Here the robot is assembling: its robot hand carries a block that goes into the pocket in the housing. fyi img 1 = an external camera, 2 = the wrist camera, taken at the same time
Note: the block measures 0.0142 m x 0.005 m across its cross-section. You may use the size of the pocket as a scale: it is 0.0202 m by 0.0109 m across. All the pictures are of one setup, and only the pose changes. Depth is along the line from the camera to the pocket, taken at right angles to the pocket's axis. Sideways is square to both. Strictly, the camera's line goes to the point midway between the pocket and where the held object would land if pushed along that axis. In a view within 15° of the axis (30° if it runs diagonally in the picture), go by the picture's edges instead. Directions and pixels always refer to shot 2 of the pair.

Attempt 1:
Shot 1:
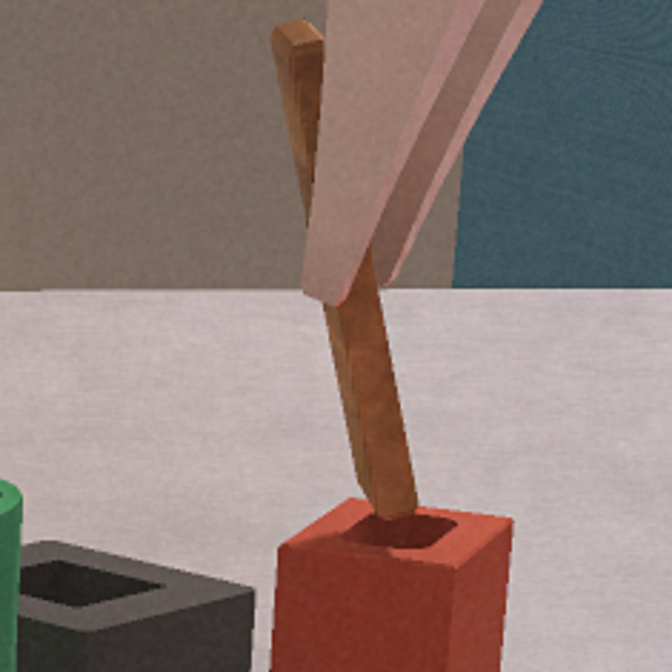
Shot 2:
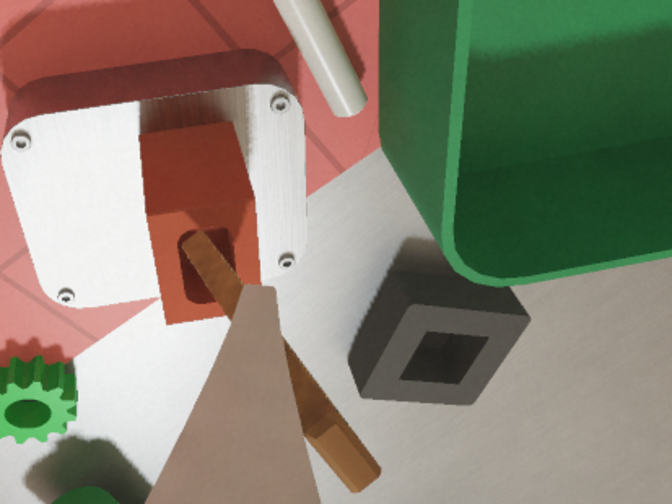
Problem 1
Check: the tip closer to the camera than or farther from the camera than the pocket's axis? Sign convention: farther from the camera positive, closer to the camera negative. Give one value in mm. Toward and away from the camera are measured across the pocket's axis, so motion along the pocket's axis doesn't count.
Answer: -5.6
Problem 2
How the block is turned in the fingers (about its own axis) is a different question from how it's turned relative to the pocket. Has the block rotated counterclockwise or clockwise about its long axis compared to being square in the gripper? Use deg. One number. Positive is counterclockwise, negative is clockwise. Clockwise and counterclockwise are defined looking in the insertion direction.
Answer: +30
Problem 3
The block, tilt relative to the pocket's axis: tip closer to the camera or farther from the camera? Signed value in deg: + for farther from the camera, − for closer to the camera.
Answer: +12
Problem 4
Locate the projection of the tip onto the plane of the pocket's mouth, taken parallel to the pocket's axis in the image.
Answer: (206, 245)

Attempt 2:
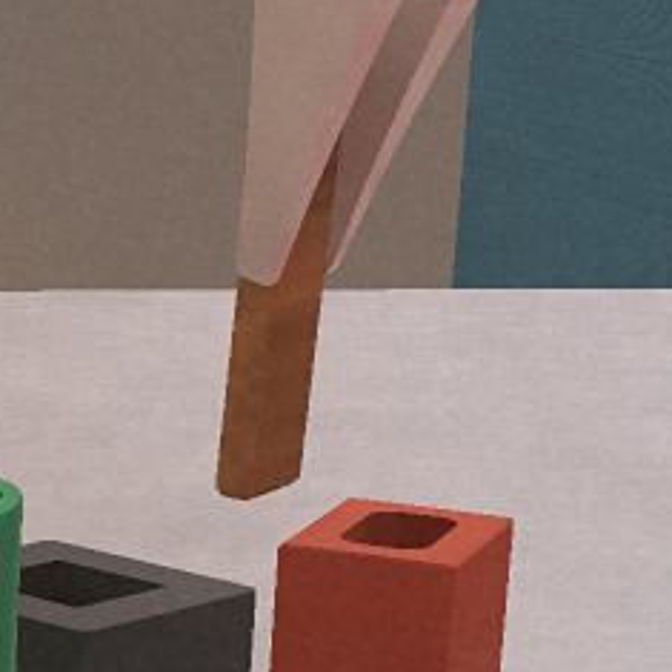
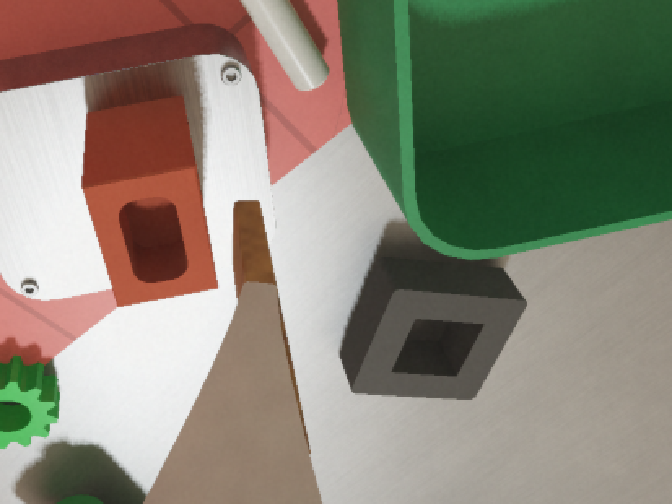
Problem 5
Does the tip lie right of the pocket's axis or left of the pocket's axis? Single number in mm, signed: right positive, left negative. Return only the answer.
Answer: +17.3
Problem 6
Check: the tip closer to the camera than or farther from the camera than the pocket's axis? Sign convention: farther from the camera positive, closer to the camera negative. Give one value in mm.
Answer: -1.8
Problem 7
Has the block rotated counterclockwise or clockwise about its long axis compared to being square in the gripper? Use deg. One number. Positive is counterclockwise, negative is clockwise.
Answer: 0
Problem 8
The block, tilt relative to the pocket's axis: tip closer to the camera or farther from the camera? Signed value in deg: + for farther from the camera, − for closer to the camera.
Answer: +1
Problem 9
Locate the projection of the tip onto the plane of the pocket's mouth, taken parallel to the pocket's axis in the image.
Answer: (242, 219)

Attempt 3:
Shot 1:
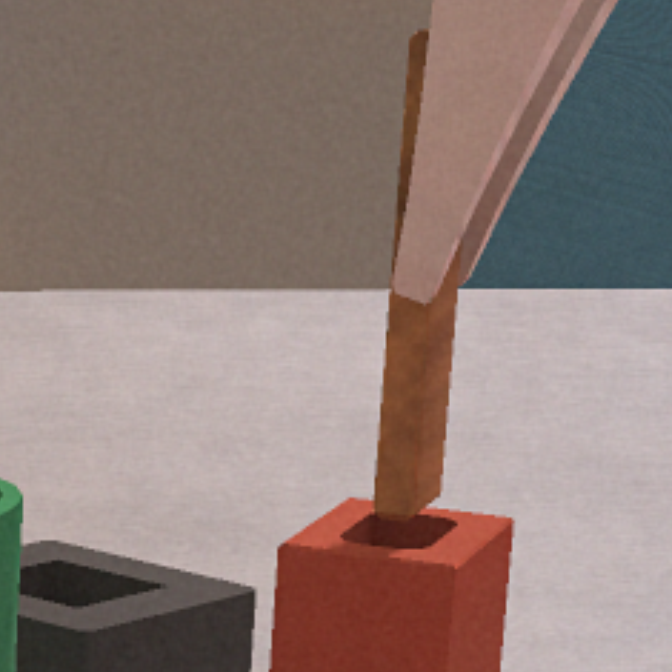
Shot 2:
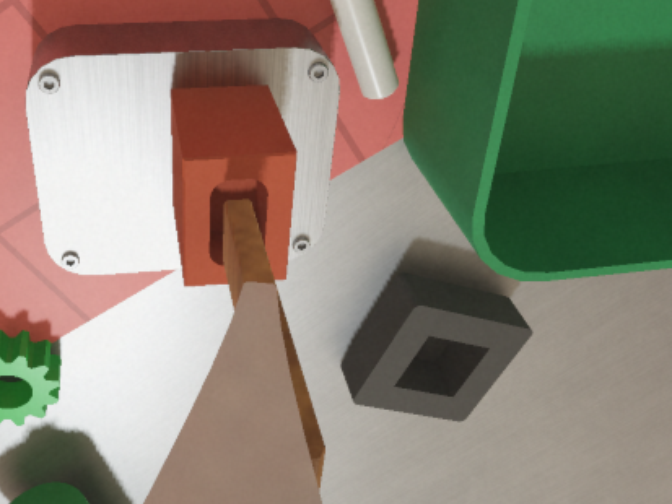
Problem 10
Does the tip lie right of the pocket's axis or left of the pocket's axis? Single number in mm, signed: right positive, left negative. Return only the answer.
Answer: -0.6
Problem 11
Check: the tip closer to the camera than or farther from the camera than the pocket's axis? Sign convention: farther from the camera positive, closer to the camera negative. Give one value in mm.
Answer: -1.1
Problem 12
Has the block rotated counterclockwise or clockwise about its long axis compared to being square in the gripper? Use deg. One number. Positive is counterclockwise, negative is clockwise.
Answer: 0
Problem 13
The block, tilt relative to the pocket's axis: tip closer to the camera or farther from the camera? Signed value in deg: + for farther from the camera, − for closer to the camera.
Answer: 0
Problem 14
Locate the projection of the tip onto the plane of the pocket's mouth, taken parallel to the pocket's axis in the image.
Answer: (233, 220)

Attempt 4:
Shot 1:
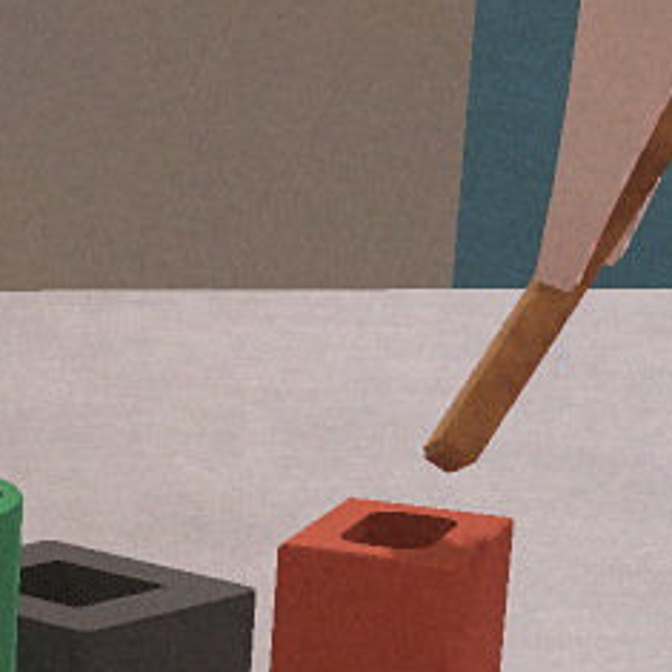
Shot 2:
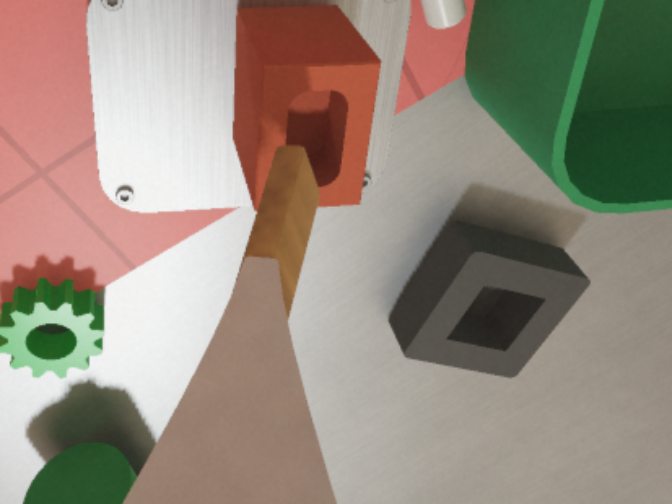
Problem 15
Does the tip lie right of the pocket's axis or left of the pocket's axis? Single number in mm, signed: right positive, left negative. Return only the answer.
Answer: -4.2
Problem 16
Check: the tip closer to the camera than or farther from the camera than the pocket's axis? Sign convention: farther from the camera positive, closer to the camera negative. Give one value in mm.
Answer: -2.0
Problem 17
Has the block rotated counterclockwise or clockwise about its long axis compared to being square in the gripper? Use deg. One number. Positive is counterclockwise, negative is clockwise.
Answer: +12
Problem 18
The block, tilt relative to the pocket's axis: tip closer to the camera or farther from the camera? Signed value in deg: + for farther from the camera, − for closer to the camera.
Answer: -14
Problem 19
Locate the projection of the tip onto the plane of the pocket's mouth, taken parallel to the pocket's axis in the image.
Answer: (289, 142)

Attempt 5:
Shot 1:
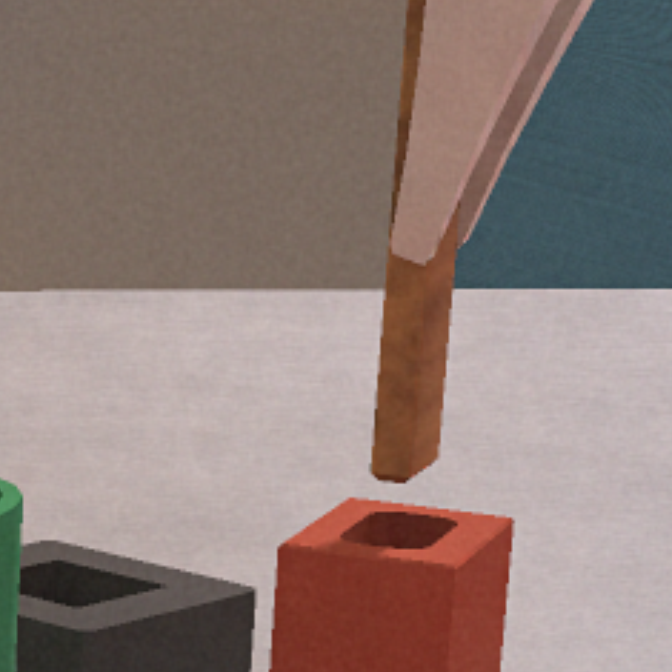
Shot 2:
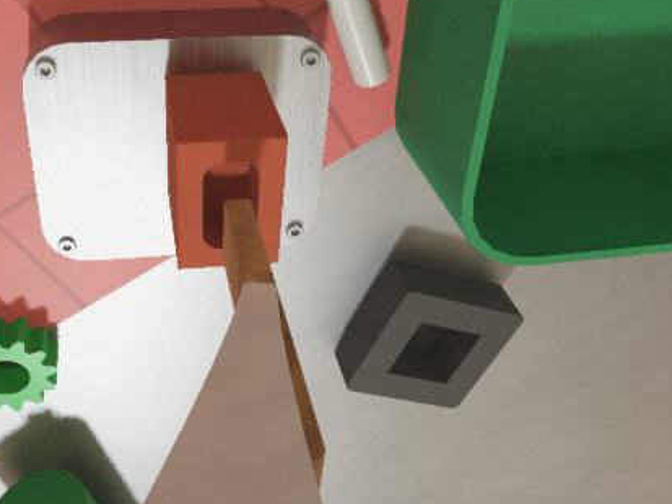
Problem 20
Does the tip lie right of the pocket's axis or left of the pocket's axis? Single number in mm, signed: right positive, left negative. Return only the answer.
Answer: 0.0
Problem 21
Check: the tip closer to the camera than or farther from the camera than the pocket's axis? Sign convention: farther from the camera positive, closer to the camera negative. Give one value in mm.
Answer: 0.0
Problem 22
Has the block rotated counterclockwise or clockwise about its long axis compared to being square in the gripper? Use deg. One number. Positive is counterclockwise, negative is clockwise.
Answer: 0
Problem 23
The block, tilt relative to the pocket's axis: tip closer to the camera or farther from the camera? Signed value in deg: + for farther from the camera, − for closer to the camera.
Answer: 0
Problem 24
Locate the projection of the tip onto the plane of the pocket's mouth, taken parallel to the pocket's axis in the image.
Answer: (230, 207)
